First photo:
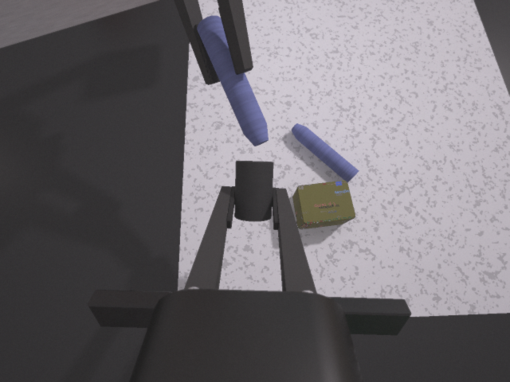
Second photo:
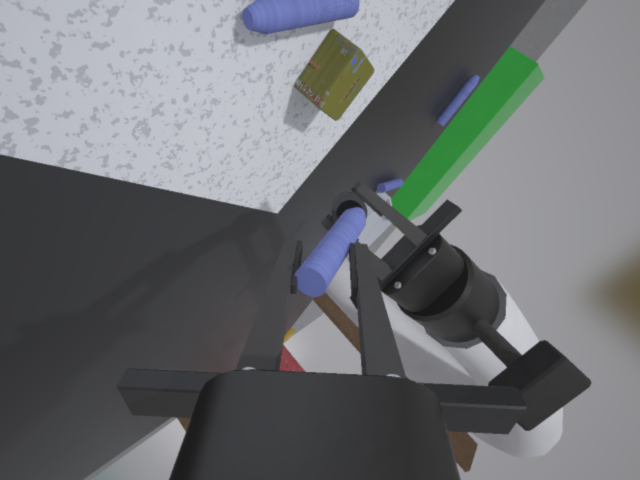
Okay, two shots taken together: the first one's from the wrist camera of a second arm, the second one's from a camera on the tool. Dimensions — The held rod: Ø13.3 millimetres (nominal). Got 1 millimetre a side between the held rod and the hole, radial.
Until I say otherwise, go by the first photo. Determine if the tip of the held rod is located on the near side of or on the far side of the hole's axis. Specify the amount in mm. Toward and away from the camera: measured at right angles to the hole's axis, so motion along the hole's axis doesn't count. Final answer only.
2 mm to the near side
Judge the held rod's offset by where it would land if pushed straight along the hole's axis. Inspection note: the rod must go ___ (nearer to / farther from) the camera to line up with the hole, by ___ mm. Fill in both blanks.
Farther from, 2 mm
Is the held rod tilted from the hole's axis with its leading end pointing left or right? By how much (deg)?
26 degrees right
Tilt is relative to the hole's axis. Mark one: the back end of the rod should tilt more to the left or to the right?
right
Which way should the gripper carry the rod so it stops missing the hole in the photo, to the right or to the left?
It should carry it to the left.
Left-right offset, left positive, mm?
-3 mm
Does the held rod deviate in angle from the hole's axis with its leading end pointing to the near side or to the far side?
near side
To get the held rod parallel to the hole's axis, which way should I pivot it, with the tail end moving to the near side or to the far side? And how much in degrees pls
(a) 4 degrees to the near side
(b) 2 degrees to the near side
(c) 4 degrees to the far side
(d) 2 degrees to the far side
a
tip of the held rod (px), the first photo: (261, 143)
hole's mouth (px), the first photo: (254, 161)
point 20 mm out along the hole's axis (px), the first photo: (255, 122)
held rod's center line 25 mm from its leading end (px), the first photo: (241, 98)
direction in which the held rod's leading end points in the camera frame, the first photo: [0.41, 0.91, 0.04]
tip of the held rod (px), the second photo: (358, 214)
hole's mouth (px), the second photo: (349, 213)
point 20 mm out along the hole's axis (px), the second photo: (352, 218)
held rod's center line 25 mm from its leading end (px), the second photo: (343, 235)
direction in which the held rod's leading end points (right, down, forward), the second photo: [0.37, -0.46, 0.81]
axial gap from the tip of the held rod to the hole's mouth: 9 mm
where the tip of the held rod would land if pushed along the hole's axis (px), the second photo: (356, 212)
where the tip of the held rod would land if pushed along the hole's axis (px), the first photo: (260, 161)
